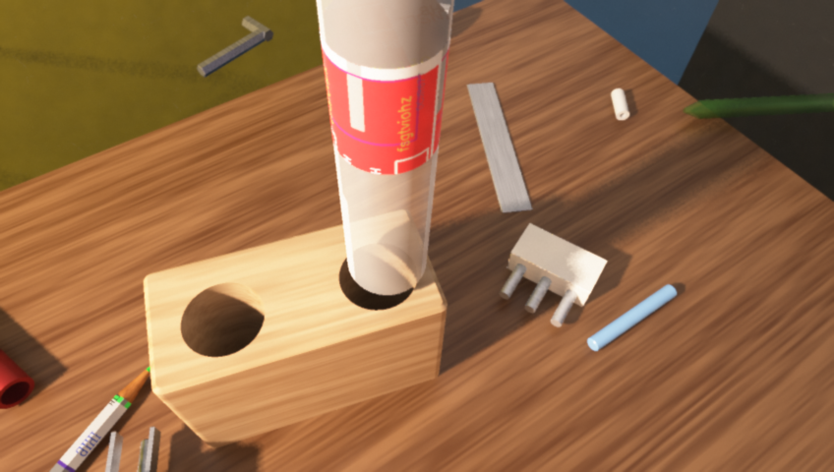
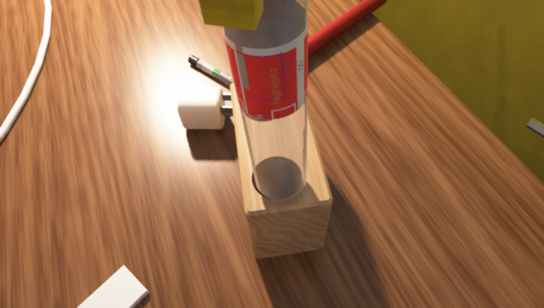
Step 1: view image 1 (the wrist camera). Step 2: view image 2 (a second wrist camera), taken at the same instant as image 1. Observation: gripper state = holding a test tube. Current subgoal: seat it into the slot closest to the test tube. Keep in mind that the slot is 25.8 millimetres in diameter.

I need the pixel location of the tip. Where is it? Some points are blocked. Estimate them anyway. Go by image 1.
(387, 261)
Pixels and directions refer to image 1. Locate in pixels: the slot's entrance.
(378, 275)
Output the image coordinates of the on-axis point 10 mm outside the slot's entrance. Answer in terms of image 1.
(376, 259)
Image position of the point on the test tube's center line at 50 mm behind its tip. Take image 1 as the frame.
(386, 161)
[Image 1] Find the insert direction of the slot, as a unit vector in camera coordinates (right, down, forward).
[-0.02, 0.57, 0.82]
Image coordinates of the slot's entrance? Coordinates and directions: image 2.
(277, 177)
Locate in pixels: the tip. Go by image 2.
(280, 178)
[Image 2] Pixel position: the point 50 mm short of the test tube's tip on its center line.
(274, 111)
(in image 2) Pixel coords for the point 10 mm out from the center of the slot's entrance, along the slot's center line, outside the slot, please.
(276, 166)
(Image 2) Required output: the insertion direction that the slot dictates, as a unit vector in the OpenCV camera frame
[0.03, 0.58, 0.81]
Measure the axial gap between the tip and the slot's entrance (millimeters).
4.4 mm
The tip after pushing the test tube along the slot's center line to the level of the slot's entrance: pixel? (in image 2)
(281, 183)
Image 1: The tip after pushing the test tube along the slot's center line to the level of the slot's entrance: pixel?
(387, 268)
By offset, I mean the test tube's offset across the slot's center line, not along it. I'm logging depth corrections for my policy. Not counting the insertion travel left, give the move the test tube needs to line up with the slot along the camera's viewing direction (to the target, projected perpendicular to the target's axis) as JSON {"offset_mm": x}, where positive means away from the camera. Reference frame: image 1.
{"offset_mm": -2.3}
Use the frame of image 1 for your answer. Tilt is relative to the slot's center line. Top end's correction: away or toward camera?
away
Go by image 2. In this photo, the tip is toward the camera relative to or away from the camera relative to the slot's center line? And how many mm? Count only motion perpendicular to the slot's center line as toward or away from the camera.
toward, 3.5 mm
